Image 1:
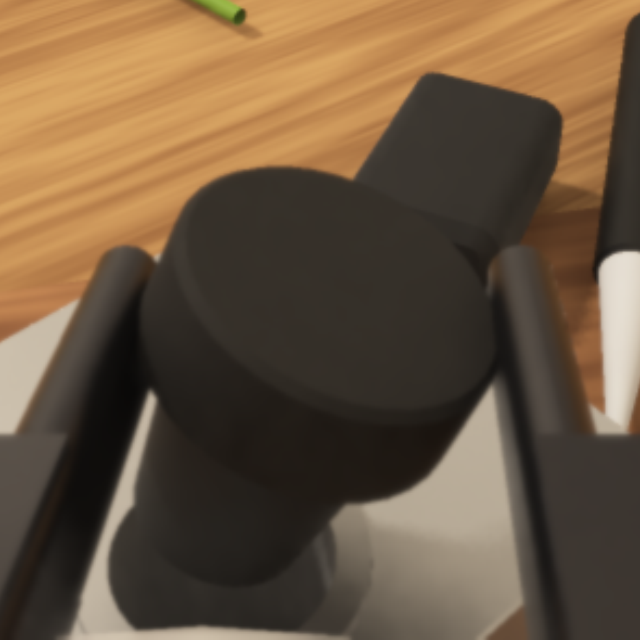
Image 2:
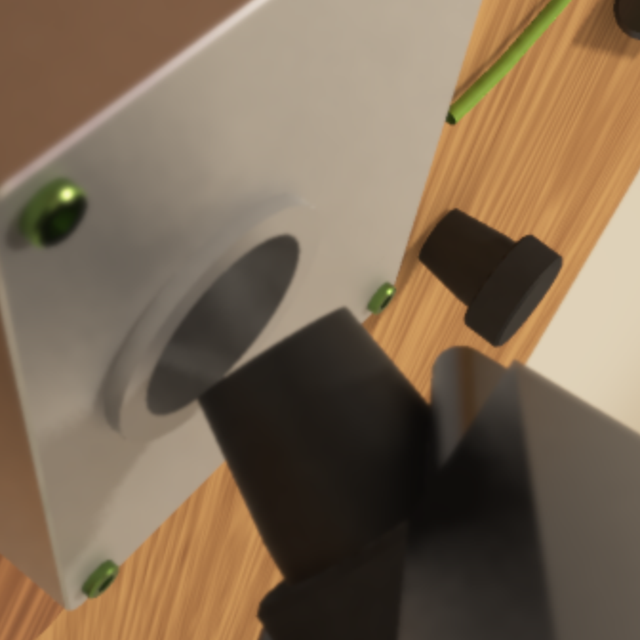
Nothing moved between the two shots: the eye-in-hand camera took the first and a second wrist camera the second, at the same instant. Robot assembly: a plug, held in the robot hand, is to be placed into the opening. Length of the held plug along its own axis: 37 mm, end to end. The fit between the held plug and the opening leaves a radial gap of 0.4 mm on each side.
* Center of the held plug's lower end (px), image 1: (220, 508)
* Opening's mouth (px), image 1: (222, 554)
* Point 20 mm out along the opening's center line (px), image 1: (215, 438)
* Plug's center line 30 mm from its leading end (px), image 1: (320, 324)
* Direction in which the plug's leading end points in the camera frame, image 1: [-0.40, 0.76, 0.51]
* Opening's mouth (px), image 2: (226, 326)
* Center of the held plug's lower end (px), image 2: (272, 353)
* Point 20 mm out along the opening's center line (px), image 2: (361, 433)
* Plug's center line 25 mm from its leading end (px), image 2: (389, 536)
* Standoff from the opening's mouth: 0.006 m
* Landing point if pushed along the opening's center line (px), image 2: (234, 322)
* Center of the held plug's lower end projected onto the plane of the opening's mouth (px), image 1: (222, 540)
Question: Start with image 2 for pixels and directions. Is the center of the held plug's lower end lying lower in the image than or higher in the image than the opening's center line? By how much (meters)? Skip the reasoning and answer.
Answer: Higher, 0.001 m
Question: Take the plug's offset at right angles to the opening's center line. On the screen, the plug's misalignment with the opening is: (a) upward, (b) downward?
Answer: (a) upward
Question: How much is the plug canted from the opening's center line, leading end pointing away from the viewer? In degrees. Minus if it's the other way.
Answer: -11.1
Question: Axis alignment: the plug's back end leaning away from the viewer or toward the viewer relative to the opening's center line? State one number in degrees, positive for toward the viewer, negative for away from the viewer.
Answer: -11.1
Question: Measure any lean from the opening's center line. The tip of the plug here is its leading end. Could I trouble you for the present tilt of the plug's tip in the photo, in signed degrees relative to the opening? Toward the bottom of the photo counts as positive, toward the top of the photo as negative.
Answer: -19.0°
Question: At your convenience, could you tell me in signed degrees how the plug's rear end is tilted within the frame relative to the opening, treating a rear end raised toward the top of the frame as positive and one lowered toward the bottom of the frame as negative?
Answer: -19.0°
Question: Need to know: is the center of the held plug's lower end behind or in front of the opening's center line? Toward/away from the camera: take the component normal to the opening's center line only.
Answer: Behind
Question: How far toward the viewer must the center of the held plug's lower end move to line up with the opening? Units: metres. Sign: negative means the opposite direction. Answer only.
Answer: 0.002
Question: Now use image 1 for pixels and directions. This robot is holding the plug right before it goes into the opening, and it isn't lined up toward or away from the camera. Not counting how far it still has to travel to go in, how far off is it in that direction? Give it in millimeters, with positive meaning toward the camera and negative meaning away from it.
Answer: -2 mm
